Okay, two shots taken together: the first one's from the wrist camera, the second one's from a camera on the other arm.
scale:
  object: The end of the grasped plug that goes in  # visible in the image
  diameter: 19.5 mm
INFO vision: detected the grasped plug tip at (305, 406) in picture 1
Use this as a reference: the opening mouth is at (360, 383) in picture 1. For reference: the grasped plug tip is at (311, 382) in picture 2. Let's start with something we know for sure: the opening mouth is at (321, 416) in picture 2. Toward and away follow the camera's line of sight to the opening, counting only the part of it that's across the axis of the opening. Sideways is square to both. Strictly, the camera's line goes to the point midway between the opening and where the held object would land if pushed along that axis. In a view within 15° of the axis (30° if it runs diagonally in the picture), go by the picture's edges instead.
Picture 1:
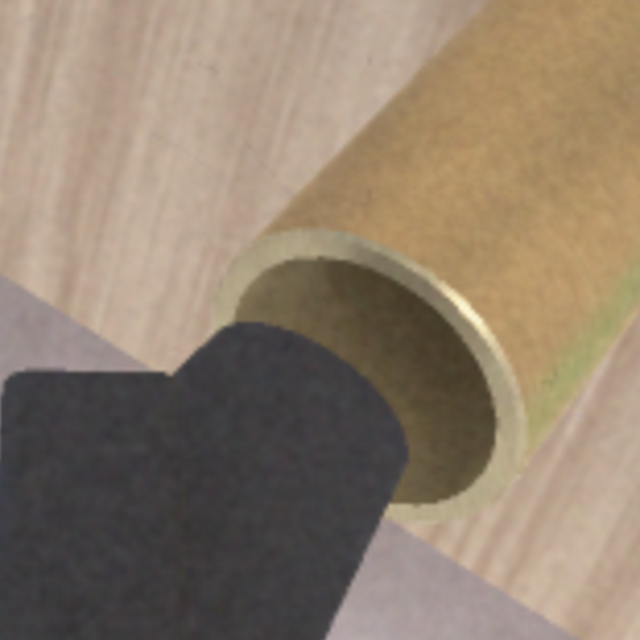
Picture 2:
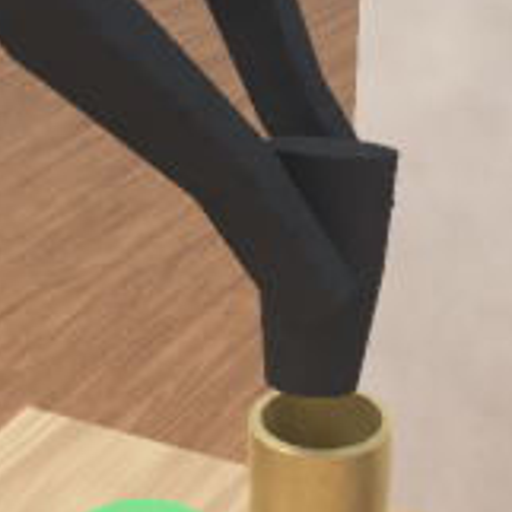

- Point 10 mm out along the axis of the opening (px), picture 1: (285, 471)
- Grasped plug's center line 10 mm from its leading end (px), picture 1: (222, 523)
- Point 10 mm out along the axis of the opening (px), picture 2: (323, 363)
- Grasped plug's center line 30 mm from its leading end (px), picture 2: (326, 195)
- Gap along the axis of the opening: 9 mm
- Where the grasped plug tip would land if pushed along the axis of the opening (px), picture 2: (310, 433)
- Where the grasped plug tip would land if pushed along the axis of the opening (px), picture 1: (375, 325)
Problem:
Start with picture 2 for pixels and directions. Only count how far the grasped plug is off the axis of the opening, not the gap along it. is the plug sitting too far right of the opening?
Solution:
no
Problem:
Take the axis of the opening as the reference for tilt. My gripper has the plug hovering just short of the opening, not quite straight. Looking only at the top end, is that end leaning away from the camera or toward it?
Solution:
Away from the camera.
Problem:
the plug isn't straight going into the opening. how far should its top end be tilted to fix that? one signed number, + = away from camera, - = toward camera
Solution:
-12°
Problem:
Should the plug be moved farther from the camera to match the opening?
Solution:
Yes
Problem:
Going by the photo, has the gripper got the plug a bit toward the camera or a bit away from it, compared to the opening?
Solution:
A bit toward the camera, 5 mm.
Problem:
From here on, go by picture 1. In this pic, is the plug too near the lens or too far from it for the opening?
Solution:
Too near
